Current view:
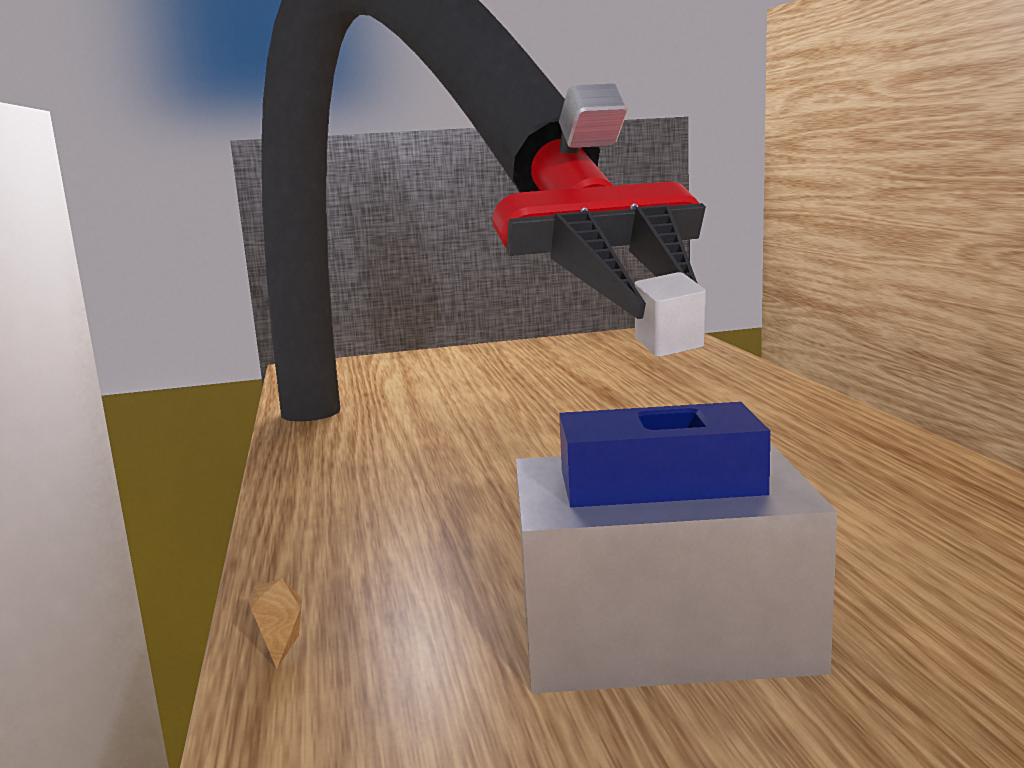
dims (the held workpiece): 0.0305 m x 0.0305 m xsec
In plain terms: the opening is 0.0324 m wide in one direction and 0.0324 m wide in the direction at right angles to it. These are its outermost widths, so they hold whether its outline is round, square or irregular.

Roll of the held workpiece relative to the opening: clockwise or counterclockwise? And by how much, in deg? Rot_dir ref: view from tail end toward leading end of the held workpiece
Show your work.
Across its leading end, its midline runs from [645, 346] to [692, 335]
Matched to the opening, that would run from [643, 343] to [694, 338]
So it's rolled about 16° counterclockwise
Answer: 16° counterclockwise
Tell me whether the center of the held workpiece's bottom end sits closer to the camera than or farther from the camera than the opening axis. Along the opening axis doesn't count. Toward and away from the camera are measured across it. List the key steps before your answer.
Leading end at [668, 341], opening at [672, 418]
Gap along the axis ≈ 40.0 mm
Pushed straight in, it lands at [669, 408]
Its miss has a component of 10.6 px farther from the camera
Scale that way ≈ 0.51 px/mm
Offset = 10.6 / 0.51 = 20.8 mm
Answer: farther
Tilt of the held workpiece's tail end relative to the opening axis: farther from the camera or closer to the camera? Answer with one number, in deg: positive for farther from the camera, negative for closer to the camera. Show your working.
If it were straight, the held workpiece would be seen about 78° from end-on
It's seen about 63° from end-on
Its tail end leans 78 - 63 = 15° closer to the camera, so its leading end points farther from the camera
Answer: -15
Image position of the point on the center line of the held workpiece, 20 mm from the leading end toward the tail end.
[669, 309]
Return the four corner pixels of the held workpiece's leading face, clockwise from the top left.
[634, 335], [680, 325], [705, 346], [656, 357]
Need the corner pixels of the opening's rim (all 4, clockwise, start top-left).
[639, 412], [694, 408], [708, 425], [648, 429]
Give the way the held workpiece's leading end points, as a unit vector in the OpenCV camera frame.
[0.08, 0.87, 0.49]
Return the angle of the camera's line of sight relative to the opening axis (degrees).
73
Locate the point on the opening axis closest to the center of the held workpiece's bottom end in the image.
[671, 349]
